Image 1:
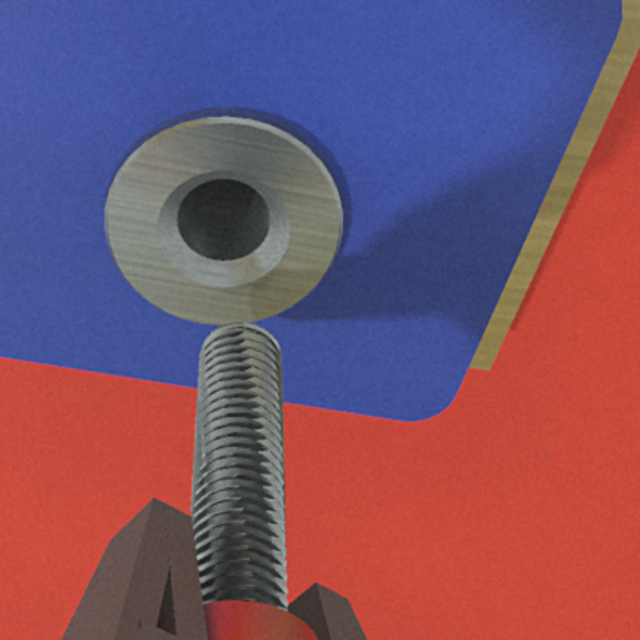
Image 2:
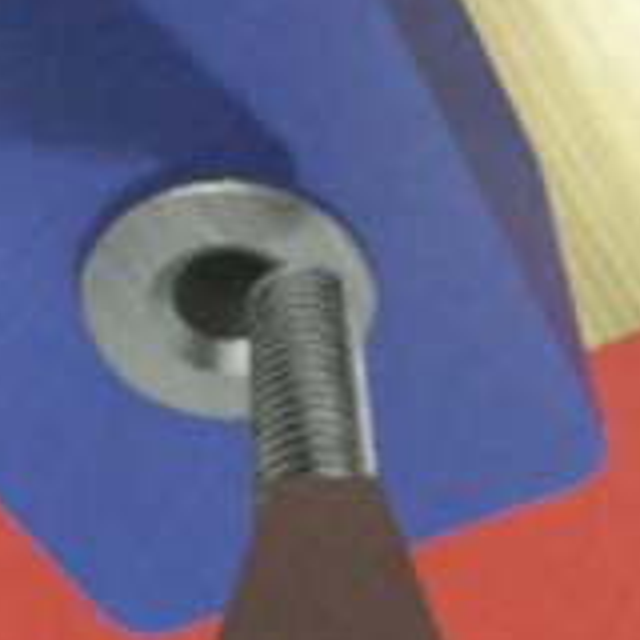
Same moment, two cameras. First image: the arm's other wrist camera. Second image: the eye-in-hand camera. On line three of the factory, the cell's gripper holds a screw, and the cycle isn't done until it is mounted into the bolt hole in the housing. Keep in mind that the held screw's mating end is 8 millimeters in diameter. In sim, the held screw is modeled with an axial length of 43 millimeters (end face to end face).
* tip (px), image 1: (240, 353)
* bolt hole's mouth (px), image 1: (223, 231)
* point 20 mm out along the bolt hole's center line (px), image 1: (223, 359)
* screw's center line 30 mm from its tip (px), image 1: (236, 596)
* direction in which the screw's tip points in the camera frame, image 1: [0.01, -0.69, 0.72]
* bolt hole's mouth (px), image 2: (228, 311)
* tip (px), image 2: (302, 305)
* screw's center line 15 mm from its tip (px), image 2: (310, 449)
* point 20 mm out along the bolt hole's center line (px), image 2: (222, 491)
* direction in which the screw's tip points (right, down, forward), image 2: [-0.05, -0.69, 0.73]
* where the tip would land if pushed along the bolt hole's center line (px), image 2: (301, 240)
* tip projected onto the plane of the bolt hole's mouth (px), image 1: (240, 305)
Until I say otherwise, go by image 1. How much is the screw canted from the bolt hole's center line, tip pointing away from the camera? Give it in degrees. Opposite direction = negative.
-1
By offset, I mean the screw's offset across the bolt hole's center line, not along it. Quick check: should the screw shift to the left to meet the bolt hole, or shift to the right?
It should shift to the left.
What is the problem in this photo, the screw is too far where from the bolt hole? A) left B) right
B
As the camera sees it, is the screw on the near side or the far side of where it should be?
the far side
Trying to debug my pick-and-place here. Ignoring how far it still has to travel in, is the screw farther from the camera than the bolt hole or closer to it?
Farther
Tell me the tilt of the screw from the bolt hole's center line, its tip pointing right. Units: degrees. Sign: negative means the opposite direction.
+1
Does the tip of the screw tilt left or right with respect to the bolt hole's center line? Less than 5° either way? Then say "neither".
neither
